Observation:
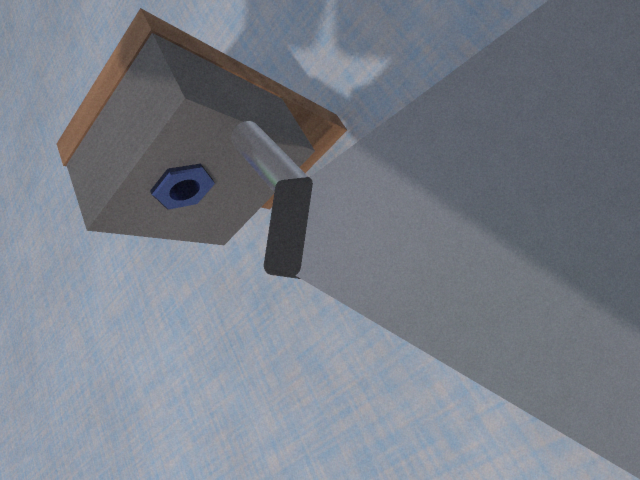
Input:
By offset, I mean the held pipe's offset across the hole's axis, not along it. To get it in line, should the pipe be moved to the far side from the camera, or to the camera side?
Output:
To the far side from the camera, 12 mm.
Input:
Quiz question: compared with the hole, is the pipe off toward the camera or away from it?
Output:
Toward it
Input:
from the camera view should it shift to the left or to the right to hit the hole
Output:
to the left
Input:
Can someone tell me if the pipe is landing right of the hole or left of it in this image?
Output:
It's landing right of it.
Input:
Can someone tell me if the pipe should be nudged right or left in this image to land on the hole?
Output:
It should be nudged left.
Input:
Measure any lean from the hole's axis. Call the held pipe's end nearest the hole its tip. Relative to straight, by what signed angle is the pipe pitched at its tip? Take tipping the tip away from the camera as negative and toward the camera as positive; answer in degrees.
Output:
-15°
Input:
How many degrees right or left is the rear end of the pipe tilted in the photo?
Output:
7° right.
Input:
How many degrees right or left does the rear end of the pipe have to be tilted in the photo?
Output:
7° left.
